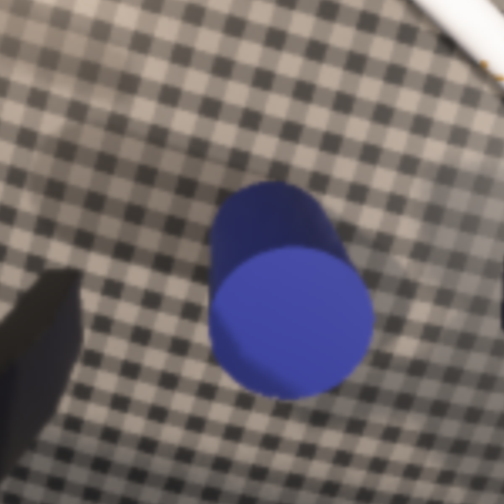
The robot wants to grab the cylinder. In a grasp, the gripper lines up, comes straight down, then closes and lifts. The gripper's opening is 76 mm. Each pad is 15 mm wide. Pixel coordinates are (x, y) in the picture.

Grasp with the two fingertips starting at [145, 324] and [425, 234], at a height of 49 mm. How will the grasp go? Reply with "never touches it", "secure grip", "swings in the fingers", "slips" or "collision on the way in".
secure grip
